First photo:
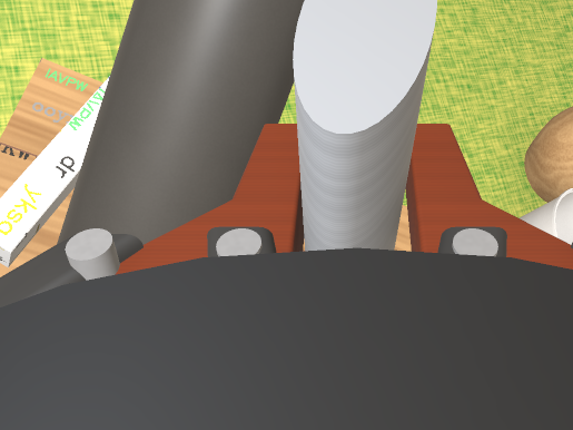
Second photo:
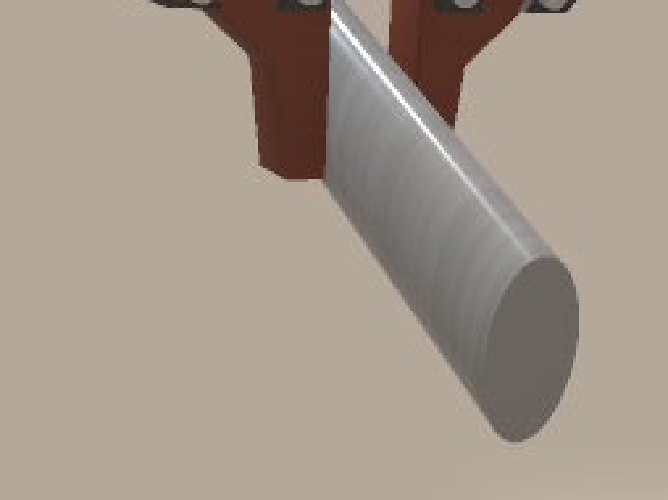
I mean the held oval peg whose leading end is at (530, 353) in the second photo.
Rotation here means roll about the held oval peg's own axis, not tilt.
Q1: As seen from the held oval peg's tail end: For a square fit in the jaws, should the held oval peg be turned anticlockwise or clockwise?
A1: Anticlockwise
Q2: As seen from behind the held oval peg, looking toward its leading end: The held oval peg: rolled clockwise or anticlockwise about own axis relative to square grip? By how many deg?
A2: 11 degrees clockwise
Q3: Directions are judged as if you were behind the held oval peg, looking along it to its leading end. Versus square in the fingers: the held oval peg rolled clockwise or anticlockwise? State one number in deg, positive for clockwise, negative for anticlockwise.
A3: +11
